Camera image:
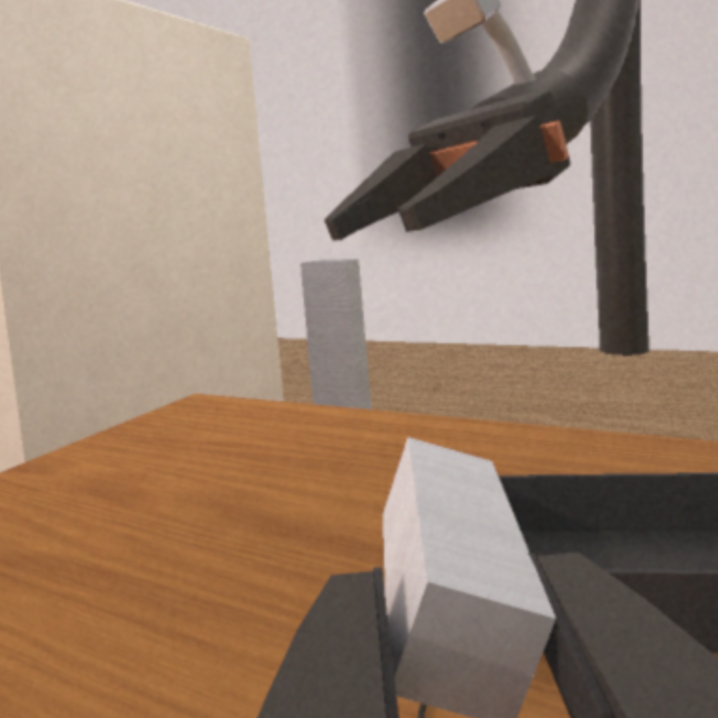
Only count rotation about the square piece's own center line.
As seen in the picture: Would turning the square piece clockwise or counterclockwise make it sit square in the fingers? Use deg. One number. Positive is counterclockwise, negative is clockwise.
21
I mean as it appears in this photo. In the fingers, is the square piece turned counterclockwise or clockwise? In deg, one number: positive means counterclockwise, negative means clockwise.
-21
